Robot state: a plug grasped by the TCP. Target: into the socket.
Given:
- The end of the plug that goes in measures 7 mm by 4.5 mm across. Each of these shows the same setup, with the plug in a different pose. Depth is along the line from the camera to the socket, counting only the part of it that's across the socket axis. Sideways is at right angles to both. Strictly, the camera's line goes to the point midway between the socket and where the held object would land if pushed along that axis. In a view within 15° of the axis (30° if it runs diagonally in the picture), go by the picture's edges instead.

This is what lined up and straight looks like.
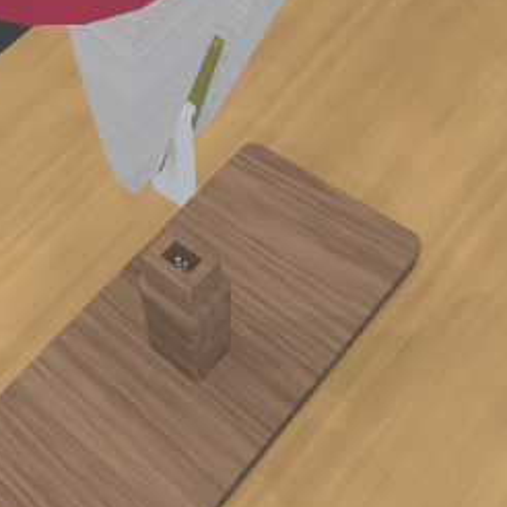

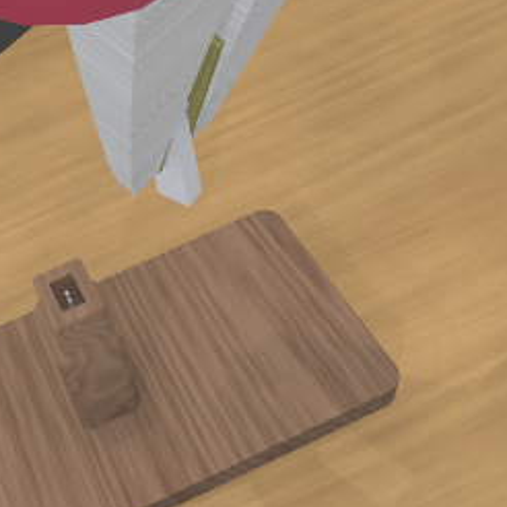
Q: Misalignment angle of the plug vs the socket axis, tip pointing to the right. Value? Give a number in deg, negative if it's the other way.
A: 3
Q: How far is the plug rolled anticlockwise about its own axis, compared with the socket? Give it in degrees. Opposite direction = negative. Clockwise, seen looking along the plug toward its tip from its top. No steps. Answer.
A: 29
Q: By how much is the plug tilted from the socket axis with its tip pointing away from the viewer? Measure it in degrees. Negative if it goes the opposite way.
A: 0
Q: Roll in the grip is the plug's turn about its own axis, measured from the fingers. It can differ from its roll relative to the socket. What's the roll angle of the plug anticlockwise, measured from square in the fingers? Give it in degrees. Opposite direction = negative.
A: 6
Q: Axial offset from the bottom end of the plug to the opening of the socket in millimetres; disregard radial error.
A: 15.9 mm

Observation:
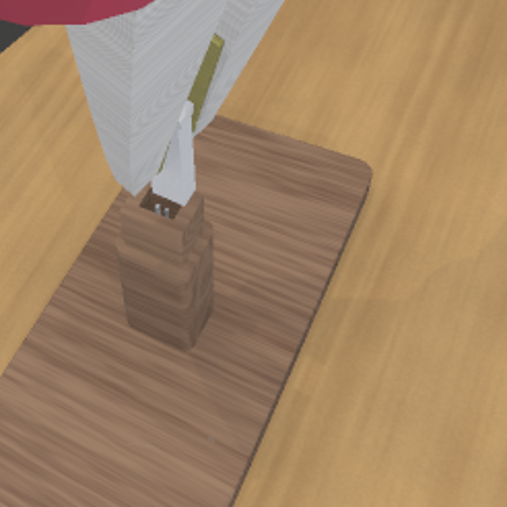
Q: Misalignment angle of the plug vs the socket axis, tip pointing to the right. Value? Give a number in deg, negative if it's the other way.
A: 1
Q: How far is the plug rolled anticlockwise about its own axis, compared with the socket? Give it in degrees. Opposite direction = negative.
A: -4
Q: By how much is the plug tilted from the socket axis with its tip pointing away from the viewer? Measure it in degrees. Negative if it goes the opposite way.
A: 3
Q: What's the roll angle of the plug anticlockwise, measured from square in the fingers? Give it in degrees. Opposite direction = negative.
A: 11
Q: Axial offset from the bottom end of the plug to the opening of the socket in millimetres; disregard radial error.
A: 4.7 mm

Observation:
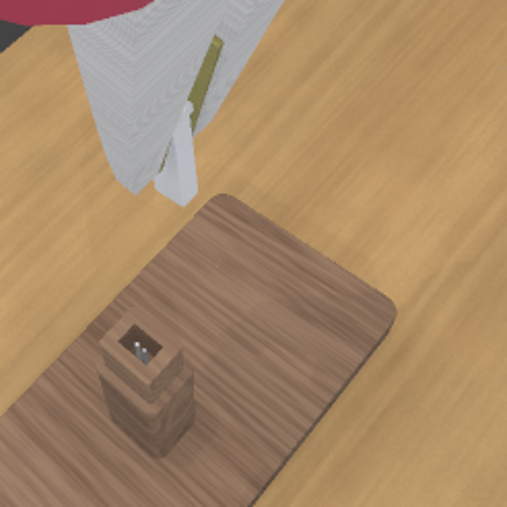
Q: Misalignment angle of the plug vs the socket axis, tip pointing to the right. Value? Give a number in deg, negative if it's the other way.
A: 3
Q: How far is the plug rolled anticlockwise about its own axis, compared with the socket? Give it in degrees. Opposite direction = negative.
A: 0
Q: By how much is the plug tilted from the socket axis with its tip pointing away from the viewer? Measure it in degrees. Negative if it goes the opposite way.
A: -3
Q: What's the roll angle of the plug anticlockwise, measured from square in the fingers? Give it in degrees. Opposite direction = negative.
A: 0
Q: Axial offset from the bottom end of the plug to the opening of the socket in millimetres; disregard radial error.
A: 24.4 mm

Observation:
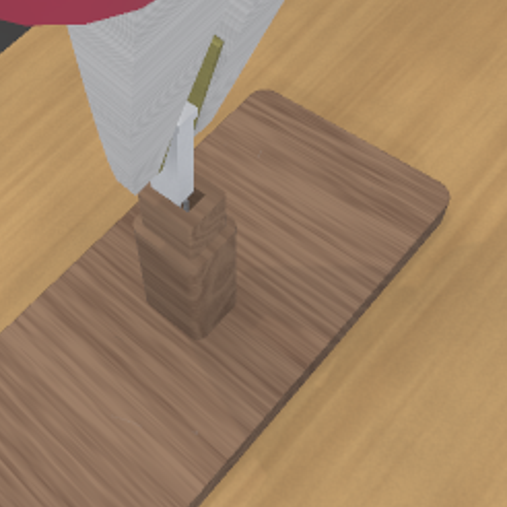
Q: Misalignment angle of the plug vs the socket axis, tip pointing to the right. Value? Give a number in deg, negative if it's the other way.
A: -2
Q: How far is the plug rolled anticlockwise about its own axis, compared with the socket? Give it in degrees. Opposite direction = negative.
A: 1
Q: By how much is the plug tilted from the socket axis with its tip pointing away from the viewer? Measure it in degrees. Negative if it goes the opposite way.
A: 2
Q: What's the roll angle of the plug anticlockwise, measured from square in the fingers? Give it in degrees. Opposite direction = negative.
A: 0
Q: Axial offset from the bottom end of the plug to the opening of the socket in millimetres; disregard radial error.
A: 0.3 mm

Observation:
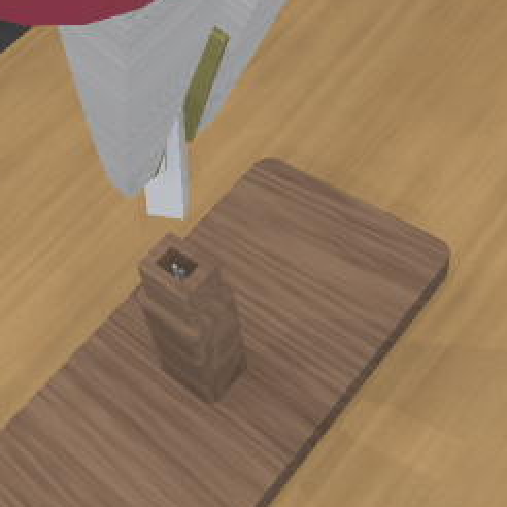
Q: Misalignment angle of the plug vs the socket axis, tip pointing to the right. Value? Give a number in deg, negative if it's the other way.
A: -8
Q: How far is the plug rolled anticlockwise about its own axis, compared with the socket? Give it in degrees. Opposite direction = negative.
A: 28
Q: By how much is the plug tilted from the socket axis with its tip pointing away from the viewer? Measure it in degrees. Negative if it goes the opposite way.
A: -11
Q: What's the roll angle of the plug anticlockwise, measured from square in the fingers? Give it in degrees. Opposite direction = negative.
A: 28
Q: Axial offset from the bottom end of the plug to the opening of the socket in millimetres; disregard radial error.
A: 20.1 mm

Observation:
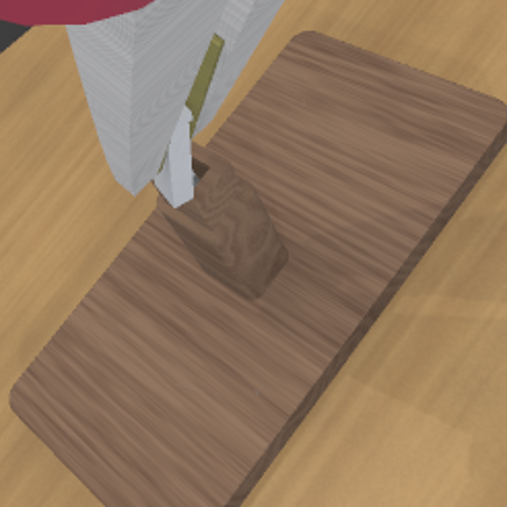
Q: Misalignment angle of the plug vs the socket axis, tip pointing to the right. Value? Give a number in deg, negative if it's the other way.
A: -15
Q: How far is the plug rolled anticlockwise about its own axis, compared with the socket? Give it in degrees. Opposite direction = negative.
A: -16
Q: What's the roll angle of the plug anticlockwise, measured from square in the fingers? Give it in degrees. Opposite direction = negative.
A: -17
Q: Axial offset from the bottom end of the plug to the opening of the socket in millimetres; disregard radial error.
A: 0.9 mm

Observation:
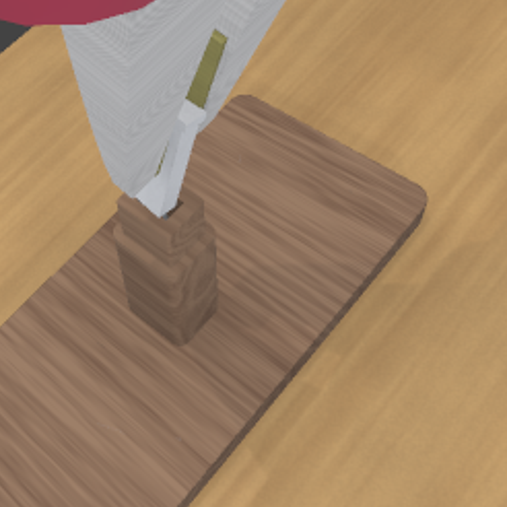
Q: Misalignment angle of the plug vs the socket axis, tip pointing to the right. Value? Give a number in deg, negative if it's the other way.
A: -14
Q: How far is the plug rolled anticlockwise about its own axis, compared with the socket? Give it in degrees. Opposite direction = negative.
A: -4
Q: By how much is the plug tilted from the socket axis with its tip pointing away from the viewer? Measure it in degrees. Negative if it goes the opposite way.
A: -4
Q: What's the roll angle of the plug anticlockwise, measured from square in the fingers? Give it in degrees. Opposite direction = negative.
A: -5
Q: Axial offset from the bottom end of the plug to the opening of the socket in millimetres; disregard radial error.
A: 1.6 mm
